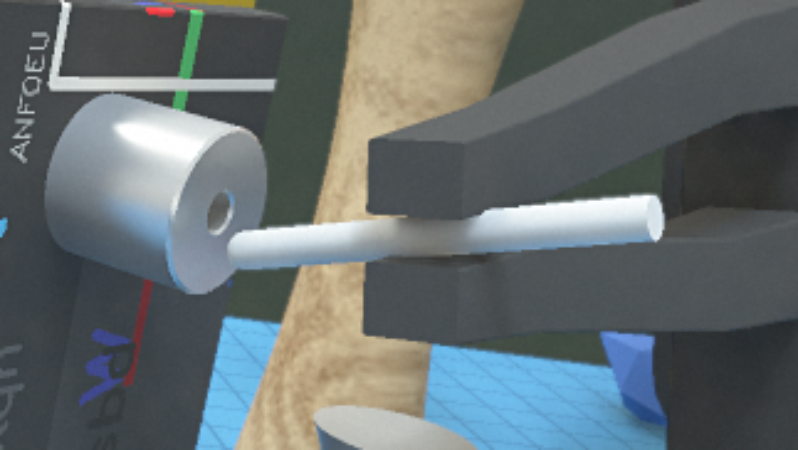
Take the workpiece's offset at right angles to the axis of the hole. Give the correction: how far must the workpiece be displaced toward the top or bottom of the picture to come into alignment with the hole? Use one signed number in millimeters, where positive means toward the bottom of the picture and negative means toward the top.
-3.6 mm
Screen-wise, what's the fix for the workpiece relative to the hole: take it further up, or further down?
Take it further up on the screen.
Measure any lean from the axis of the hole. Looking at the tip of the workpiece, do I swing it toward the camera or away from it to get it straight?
Toward
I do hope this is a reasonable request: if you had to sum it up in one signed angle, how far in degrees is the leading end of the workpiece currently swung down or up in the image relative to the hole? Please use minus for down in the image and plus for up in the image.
-19°
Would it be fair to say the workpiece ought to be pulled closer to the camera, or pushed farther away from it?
pushed
